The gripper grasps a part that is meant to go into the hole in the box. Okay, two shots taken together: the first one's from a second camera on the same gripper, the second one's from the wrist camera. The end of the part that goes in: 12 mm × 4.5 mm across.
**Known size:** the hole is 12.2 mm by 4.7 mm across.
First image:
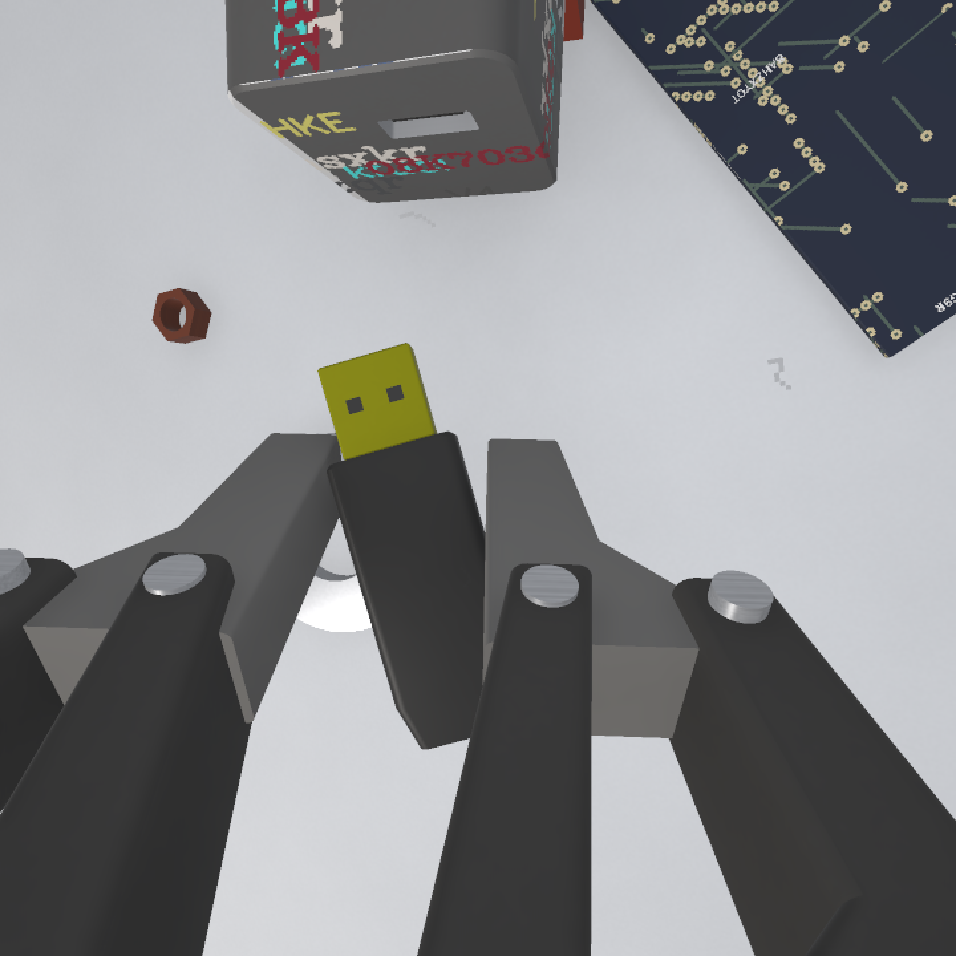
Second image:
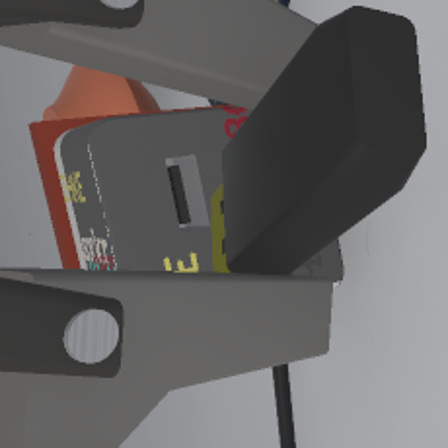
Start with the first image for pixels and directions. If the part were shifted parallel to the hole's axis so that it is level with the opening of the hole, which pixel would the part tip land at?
(367, 110)
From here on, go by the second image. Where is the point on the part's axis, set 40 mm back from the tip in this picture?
(344, 123)
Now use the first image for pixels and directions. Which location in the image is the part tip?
(366, 358)
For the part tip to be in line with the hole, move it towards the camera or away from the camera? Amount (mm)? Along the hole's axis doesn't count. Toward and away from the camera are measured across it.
away, 2.4 mm
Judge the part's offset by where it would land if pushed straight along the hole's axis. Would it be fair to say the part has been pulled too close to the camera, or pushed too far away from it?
pulled
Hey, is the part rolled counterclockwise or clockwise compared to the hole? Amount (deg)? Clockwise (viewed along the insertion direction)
clockwise, 15°
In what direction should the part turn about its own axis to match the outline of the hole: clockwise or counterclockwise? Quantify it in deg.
counterclockwise, 15°
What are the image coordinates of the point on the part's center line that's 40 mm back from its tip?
(452, 654)
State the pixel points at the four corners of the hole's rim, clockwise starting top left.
(376, 121), (469, 110), (479, 129), (392, 139)
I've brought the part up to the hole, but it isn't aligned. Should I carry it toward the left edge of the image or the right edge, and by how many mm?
The right edge, 7.6 mm
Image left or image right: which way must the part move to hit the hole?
Image right
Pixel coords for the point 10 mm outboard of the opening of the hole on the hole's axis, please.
(427, 208)
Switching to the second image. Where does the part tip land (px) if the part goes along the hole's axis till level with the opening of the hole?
(162, 235)
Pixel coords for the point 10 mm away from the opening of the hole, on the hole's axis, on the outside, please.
(209, 192)
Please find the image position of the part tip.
(229, 239)
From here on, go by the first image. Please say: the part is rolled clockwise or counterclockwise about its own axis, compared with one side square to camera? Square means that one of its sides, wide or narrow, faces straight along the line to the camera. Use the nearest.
counterclockwise
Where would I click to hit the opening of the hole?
(428, 125)
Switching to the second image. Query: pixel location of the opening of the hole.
(188, 193)
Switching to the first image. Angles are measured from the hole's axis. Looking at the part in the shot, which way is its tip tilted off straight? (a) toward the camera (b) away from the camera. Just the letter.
b
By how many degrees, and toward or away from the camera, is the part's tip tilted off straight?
8 degrees, away from the camera.
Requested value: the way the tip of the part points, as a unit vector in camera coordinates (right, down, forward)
[-0.27, -0.96, -0.04]
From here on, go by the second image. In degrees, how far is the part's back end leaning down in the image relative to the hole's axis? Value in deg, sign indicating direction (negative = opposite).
-18
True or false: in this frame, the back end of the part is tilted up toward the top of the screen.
True
